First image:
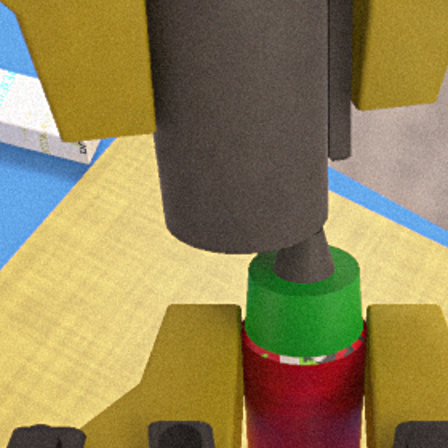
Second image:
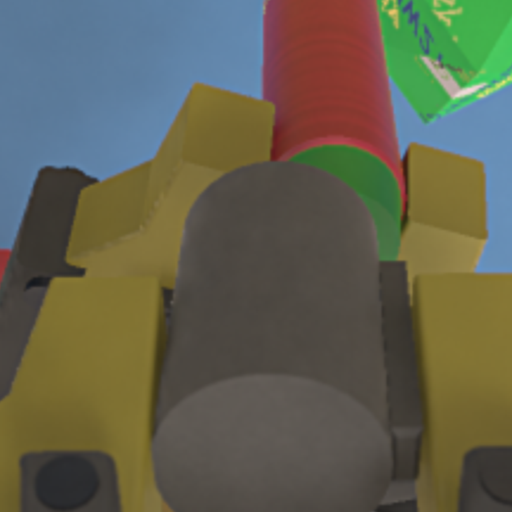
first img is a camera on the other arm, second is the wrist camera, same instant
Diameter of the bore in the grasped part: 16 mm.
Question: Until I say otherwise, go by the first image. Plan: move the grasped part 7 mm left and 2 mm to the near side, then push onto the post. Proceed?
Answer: No. That move goes the wrong way. Move the grasped part 7 mm right and 2 mm to the near side. Then slide it straight on.
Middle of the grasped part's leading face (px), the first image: (247, 216)
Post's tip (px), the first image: (303, 227)
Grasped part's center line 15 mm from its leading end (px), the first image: (238, 87)
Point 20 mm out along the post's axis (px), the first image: (303, 46)
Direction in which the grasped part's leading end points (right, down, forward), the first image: [0.02, 0.79, 0.61]
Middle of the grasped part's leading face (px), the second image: (279, 245)
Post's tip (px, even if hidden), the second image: (337, 275)
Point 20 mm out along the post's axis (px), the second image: (346, 407)
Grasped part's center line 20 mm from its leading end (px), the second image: (274, 376)
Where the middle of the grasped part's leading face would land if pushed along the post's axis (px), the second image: (279, 243)
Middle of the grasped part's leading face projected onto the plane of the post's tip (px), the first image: (247, 219)
